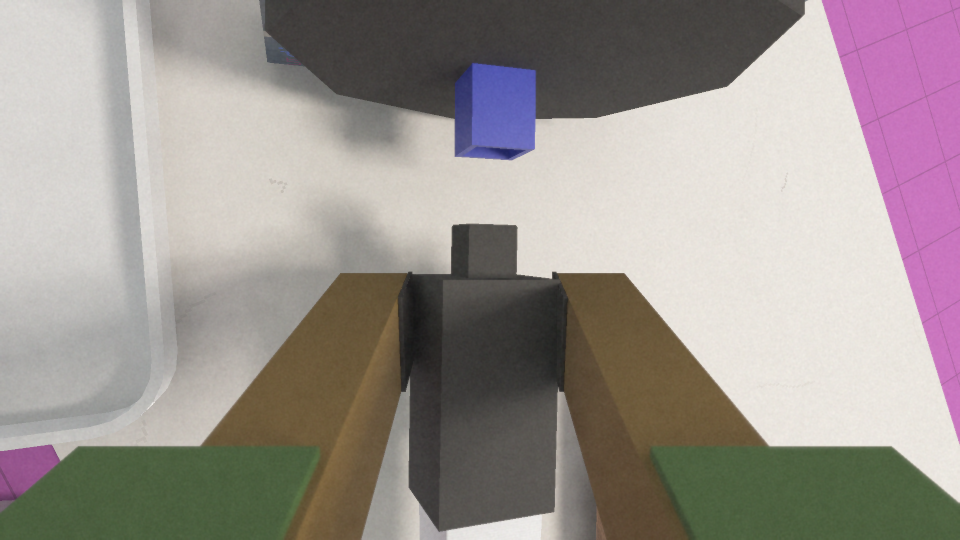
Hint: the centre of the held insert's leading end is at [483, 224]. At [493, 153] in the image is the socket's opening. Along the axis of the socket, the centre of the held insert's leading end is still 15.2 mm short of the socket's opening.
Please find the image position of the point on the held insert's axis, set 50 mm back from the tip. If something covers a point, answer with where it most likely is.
[478, 467]
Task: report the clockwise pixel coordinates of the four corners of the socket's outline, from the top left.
[462, 156], [476, 146], [526, 150], [508, 159]
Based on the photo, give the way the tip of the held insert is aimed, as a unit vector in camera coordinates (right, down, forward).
[0.02, -1.00, -0.04]
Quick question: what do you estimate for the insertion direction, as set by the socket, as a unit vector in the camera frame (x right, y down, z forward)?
[0.01, -1.00, 0.00]
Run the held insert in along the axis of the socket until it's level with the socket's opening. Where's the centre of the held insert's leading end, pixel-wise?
[484, 149]
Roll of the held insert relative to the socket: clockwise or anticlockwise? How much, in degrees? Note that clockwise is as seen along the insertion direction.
clockwise, 5°
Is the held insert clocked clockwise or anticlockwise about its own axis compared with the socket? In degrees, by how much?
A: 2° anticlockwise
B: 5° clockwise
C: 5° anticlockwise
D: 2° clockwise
B
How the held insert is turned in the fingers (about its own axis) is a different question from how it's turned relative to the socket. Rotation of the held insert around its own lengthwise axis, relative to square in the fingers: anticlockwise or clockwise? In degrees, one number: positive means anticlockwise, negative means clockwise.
-22
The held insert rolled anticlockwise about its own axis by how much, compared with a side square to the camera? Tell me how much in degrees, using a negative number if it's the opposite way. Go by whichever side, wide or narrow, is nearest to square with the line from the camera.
-22
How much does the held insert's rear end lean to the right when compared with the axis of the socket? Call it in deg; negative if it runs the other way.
-1
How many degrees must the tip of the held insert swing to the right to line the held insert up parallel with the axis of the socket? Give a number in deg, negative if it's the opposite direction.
-1
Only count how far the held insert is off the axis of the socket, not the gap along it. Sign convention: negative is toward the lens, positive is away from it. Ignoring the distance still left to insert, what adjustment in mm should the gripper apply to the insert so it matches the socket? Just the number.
3.6
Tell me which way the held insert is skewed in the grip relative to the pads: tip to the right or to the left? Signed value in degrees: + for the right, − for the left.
1
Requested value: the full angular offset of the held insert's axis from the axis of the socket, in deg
2°
